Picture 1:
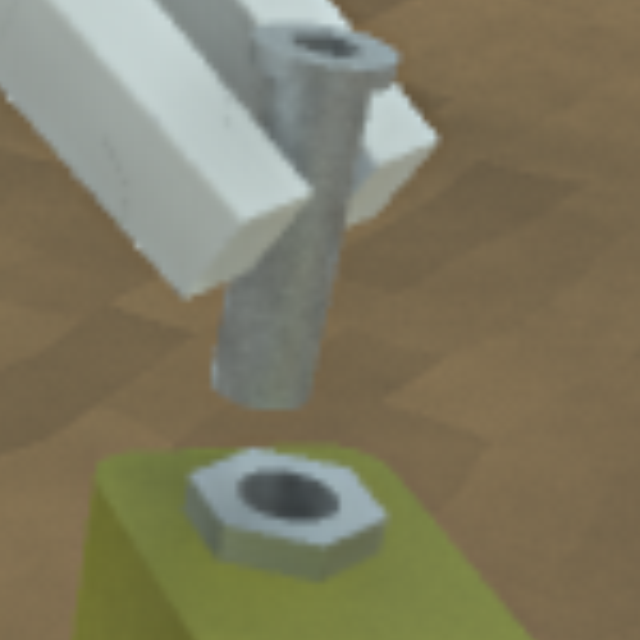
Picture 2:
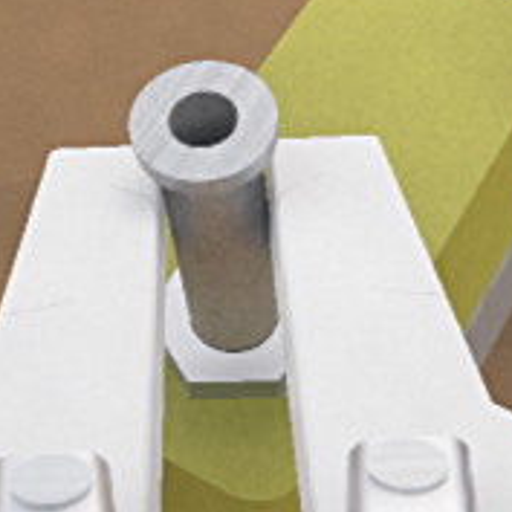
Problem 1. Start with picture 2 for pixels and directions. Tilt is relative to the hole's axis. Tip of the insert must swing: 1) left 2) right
1

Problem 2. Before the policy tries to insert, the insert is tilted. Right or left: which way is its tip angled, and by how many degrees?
Right, 2.4 degrees

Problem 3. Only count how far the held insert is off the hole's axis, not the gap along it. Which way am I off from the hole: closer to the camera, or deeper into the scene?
Closer to the camera.
